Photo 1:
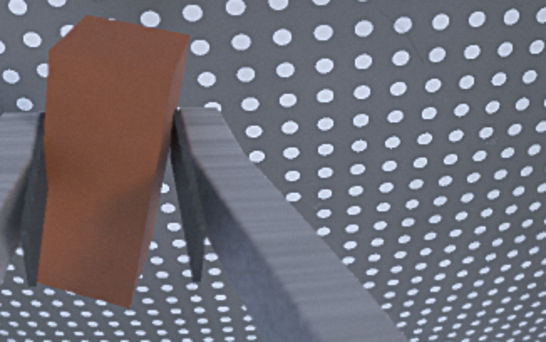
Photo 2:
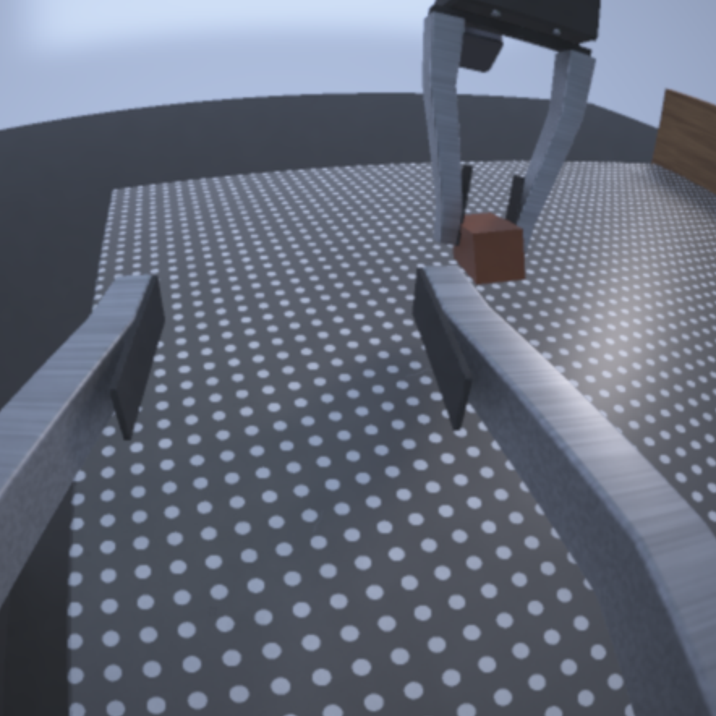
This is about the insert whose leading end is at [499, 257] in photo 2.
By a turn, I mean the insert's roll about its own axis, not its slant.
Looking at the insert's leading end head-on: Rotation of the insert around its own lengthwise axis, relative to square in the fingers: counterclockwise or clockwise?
counterclockwise
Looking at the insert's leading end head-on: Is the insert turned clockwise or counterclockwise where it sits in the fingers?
counterclockwise
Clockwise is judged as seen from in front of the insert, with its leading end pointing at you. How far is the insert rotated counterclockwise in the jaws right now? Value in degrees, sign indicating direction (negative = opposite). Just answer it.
16
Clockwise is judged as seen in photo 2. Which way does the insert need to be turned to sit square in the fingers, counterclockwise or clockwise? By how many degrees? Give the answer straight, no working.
16° clockwise
